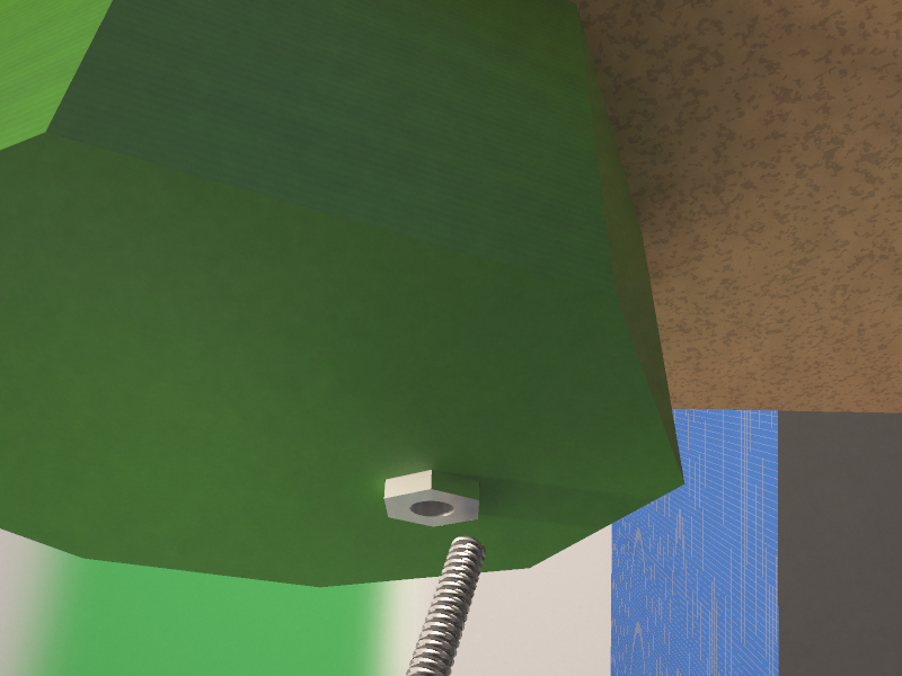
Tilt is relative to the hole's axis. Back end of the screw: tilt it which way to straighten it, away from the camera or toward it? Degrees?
Away from the camera, 21.8°
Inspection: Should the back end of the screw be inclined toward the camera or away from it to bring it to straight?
The back end should be inclined 21.8° away from the camera.
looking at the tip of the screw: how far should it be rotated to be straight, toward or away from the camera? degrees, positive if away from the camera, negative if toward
-21.8°
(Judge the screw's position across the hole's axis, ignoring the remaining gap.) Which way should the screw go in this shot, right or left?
It should go left.
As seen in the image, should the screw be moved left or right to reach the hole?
Left
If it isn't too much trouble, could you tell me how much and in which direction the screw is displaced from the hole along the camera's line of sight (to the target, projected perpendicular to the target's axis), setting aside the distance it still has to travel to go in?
7 mm away from the camera
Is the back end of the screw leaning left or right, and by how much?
Left, 14.7°
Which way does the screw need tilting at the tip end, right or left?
Left
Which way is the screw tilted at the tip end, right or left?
Right
